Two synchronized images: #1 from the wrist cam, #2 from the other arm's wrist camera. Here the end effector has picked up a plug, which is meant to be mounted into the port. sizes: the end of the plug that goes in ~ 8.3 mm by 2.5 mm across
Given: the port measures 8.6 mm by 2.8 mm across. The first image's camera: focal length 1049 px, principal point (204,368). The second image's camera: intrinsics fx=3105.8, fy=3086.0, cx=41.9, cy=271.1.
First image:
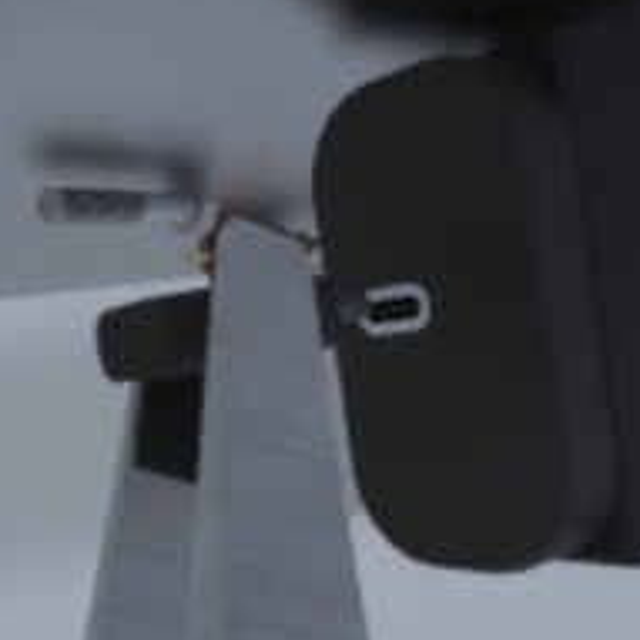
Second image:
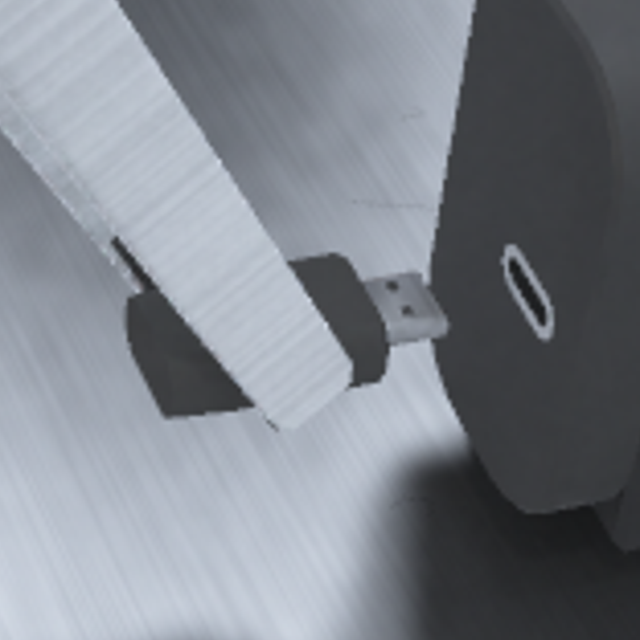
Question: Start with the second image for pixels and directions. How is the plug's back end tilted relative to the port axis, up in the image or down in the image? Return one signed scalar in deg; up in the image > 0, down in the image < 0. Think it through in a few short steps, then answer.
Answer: Tip at (431,302)
20 mm back along its center line: (228,341)
If it were straight, that would be at (228,341)
The difference has a component of 0.0 px down in the image
At about 10.96 px/mm, that's 0.0 / 10.96 = 0.0 mm
Its back end leans asin(0.0 / 20) = 0° that way
Final answer: 0
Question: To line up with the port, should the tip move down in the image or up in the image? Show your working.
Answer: Tip at (431,302), port at (528,291)
Gap along the axis ≈ 8.9 mm
Pushed straight in, it lands at (520,285)
Its miss has a component of 7.2 px up in the image
Scale that way ≈ 10.72 px/mm
Offset = 7.2 / 10.72 = 0.7 mm
Final answer: down
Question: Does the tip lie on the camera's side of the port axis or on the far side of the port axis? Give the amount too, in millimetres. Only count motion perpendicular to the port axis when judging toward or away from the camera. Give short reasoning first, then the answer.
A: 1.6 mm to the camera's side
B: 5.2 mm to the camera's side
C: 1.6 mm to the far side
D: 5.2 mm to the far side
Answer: The second image: tip at (431,302), port at (528,291)
The first image: tip at (345,310), port at (392,309)
Let g be the gap along the axis, d the offset away from the second image's camera, and s the offset downward in the second image
s ≈ -0.7 mm
In the second image it looks 8.8 mm out along the axis: 0.92 g + 0.39 d = 8.8
In the first image it looks 4.9 mm out along the axis: 0.68 g - 0.5 d + 0.53 s = 4.9
Solving: g = 8.9 mm, d = 1.6 mm
Final answer: C
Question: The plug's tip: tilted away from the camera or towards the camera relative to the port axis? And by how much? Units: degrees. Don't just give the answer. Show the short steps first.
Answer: If it were straight, the plug would be seen about 69° from end-on
It's seen about 69° from end-on
Its back end leans 69 - 69 = 0°
Final answer: 0°
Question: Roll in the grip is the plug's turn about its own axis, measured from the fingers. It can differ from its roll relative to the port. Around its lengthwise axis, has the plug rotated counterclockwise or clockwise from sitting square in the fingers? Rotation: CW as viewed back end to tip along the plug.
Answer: clockwise
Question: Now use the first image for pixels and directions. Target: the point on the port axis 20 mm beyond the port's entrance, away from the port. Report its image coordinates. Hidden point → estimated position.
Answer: (259,330)
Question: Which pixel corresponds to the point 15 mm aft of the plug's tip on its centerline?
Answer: (238,326)
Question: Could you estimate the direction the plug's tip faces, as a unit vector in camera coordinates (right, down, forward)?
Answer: [0.79, -0.14, 0.59]
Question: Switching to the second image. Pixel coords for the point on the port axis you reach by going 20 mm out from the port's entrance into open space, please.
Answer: (326,330)
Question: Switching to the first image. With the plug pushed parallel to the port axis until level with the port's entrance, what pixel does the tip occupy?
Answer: (402,302)
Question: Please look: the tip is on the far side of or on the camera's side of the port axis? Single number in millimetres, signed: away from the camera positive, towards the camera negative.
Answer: -1.6
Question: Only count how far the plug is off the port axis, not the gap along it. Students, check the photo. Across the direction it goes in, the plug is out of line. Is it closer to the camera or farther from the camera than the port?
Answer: Closer
